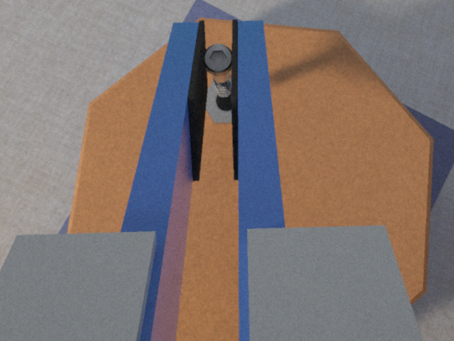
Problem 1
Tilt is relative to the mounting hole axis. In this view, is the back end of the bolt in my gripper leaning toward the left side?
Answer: No
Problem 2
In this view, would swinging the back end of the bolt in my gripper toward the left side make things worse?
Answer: No
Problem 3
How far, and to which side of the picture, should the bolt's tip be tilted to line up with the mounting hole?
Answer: 2° to the right
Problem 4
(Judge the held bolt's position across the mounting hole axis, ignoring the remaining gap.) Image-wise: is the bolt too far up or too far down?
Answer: Too far up
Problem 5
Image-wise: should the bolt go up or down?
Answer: Down
